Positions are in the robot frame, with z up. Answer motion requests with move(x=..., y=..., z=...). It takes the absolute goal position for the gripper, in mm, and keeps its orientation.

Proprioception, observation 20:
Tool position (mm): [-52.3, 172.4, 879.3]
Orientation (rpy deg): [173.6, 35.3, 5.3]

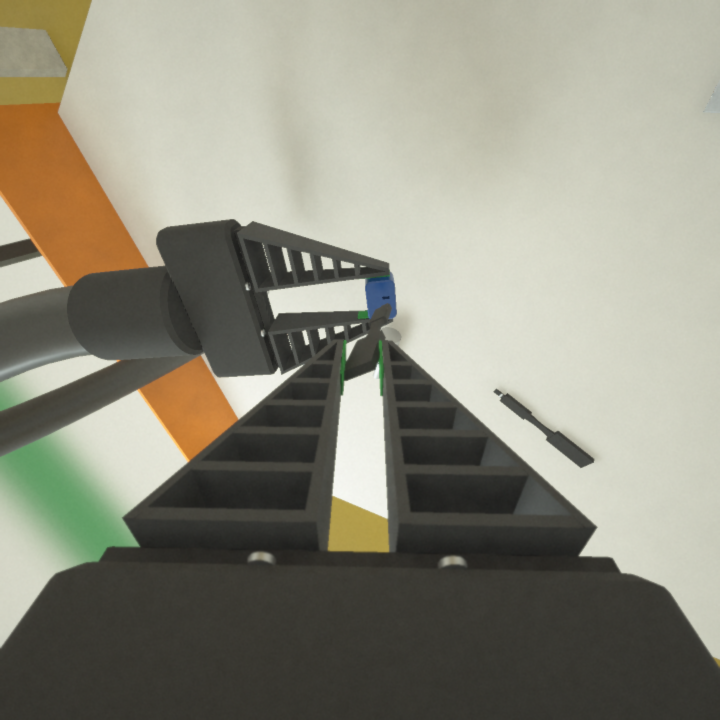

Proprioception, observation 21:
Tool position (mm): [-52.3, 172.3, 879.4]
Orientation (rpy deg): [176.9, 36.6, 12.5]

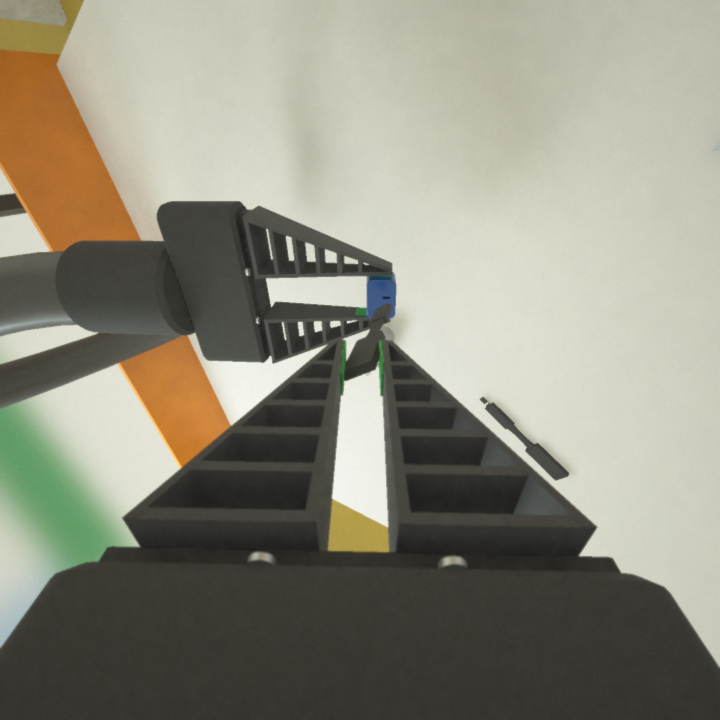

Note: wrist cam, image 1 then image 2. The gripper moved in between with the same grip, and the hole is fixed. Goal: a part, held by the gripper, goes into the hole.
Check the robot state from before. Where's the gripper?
[-52.3, 172.3, 879.4]
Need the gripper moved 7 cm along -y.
move(x=-52.3, y=102.3, z=879.4)
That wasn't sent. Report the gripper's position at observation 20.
[-52.3, 172.4, 879.3]
